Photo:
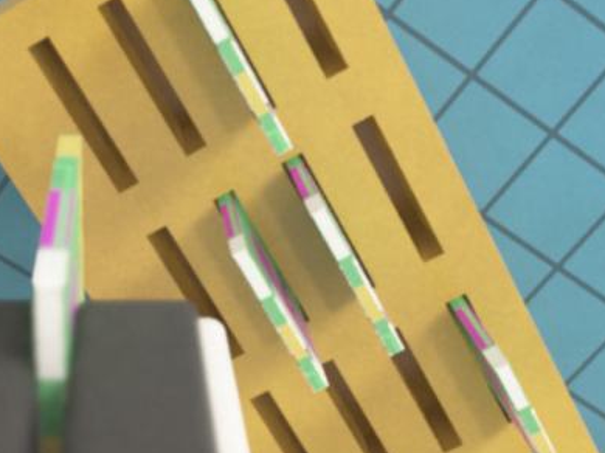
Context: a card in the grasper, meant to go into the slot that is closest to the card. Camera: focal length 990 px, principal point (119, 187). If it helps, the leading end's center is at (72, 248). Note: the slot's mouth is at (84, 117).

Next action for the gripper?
Turn the card 30.5° anticlockwise, as seen from its tail end. Then slide it straight in.

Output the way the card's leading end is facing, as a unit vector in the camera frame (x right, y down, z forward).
[0.00, -0.36, 0.93]

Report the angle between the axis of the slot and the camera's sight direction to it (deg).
16.9°

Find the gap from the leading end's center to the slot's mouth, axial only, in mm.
45 mm

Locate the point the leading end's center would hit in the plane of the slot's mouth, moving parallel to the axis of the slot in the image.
(86, 119)

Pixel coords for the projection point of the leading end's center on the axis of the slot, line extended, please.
(70, 245)

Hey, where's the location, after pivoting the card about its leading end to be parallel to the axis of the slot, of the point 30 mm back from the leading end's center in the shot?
(54, 417)
